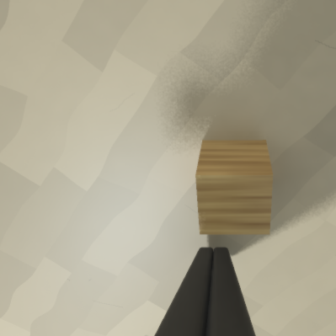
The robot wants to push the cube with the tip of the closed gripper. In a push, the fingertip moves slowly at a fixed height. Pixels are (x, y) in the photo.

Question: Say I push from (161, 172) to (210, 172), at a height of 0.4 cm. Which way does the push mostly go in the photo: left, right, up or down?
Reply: right

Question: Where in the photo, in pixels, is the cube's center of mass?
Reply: (234, 185)

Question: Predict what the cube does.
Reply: It slides along with almost no turn.
